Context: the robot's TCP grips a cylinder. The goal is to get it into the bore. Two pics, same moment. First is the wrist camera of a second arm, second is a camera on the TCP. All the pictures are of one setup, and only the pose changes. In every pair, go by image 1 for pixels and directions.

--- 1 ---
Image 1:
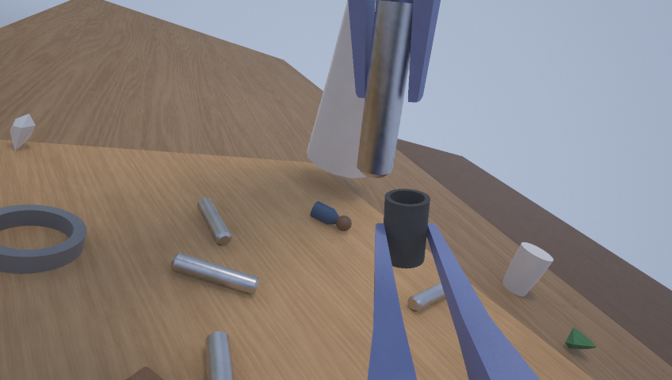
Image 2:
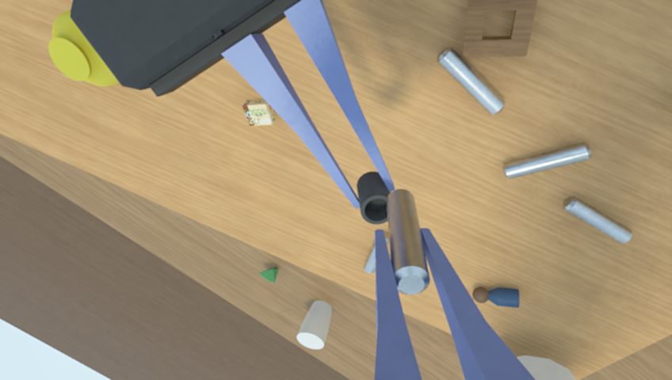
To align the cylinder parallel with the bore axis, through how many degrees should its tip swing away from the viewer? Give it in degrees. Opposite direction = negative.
-2
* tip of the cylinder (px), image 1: [373, 173]
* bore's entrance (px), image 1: [407, 197]

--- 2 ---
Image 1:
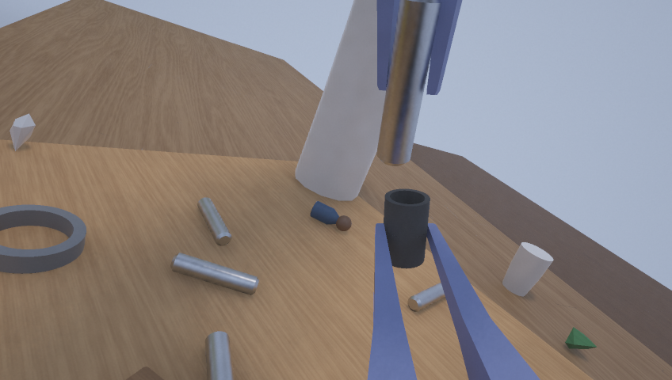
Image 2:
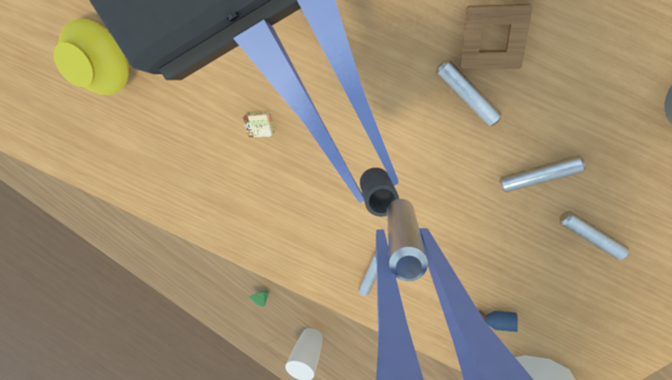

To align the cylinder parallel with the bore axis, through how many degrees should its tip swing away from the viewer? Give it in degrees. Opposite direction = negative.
-9
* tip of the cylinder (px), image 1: [392, 160]
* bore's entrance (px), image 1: [407, 197]

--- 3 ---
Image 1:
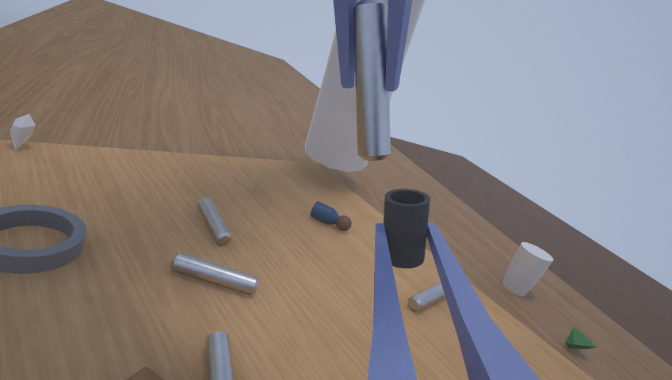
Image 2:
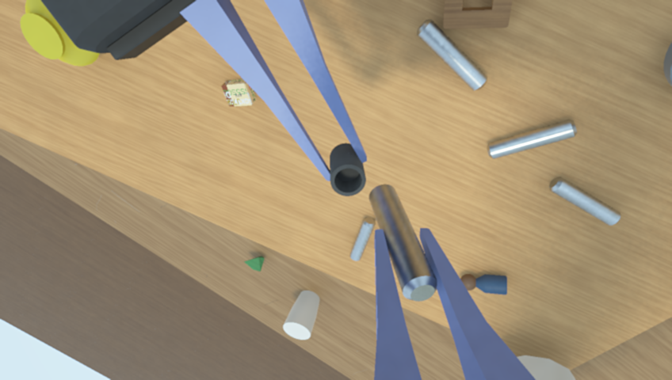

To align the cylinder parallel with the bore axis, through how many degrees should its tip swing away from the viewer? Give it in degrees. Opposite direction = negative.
10
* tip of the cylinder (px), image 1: [374, 159]
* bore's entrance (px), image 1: [407, 197]
